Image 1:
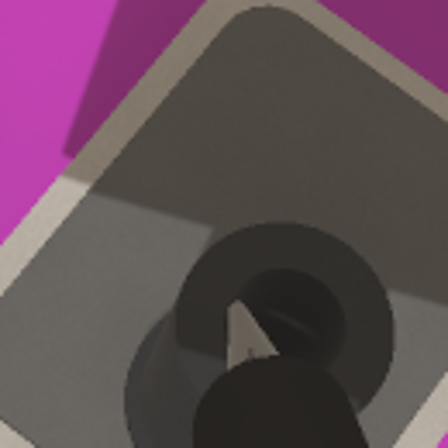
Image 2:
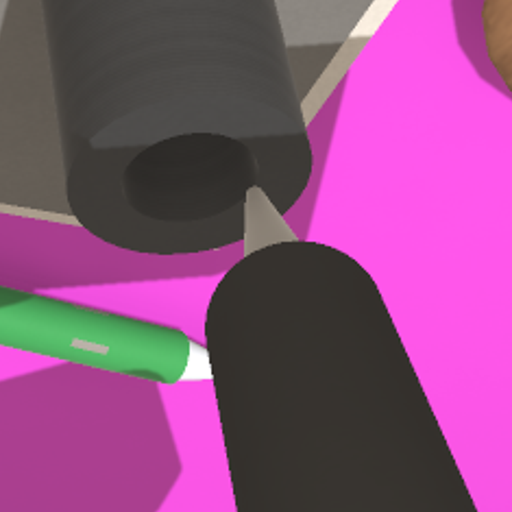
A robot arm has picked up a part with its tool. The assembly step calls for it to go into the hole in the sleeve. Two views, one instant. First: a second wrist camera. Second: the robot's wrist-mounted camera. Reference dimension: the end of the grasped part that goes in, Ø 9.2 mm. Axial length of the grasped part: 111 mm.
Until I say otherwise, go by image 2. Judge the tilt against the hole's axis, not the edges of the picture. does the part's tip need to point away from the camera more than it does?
no

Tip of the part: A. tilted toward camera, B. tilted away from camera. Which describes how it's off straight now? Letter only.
B
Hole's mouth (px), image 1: [285, 327]
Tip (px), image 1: [237, 309]
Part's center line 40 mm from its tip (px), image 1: [275, 438]
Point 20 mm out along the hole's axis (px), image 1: [320, 278]
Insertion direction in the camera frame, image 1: [-0.08, 0.30, 0.95]
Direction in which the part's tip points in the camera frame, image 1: [-0.01, -0.28, 0.96]
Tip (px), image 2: [254, 194]
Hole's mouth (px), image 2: [189, 178]
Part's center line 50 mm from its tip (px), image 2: [311, 378]
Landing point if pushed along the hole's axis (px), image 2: [249, 170]
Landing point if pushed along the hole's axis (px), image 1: [233, 316]

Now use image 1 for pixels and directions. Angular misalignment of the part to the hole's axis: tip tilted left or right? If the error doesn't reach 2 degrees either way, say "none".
Right

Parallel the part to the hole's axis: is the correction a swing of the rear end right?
Yes
